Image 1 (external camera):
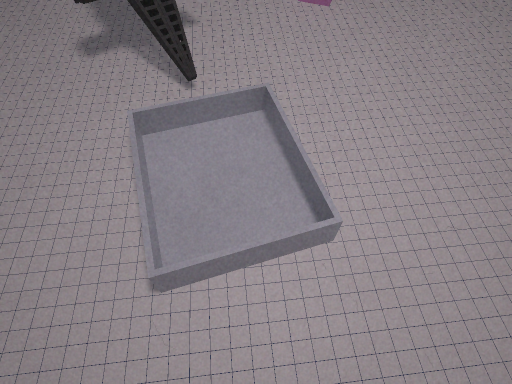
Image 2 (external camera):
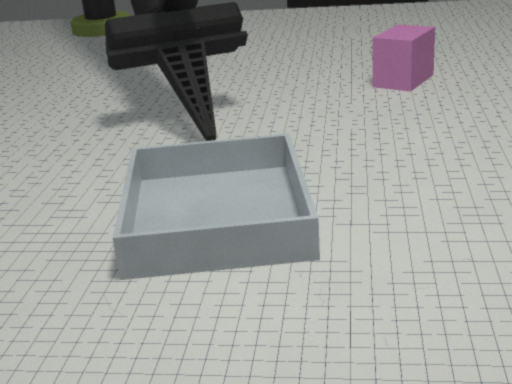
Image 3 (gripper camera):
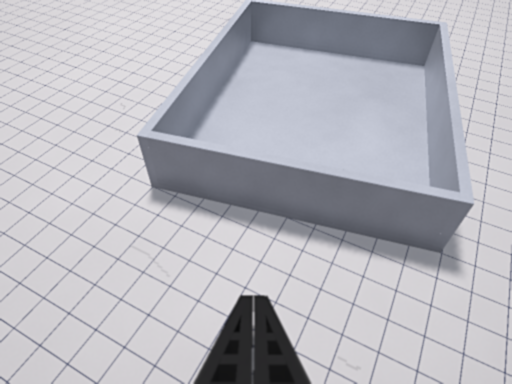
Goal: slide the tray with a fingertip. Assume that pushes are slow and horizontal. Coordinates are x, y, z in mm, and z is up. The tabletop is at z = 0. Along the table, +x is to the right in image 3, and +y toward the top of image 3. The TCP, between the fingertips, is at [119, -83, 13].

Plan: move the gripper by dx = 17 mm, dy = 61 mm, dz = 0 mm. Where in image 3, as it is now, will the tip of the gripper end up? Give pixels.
[295, 166]

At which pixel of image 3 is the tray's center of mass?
[317, 102]

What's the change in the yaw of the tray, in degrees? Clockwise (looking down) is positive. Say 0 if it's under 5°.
0
